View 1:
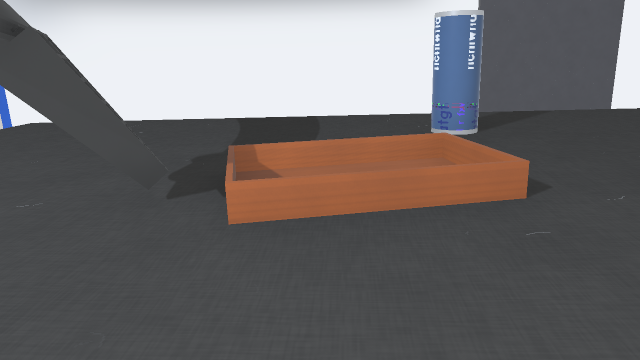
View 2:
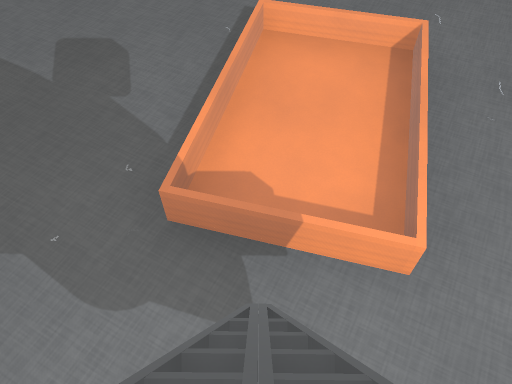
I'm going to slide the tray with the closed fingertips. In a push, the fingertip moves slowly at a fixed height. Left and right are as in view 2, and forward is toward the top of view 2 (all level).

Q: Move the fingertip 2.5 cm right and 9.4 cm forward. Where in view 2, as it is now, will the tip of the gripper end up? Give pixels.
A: (304, 149)

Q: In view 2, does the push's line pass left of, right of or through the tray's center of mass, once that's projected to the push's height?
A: Through it

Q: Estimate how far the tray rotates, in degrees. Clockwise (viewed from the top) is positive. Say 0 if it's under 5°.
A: 0
